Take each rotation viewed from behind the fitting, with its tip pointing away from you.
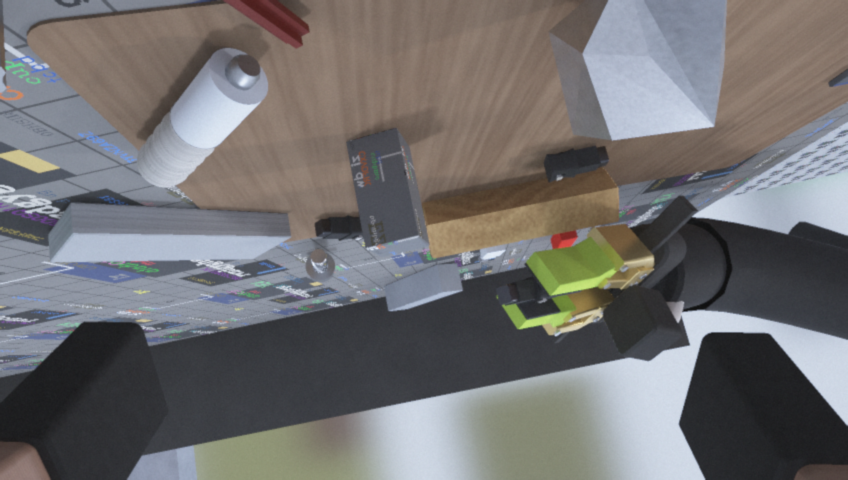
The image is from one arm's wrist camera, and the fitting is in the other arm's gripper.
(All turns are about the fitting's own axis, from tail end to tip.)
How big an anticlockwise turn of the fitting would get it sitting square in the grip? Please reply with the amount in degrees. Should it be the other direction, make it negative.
-26
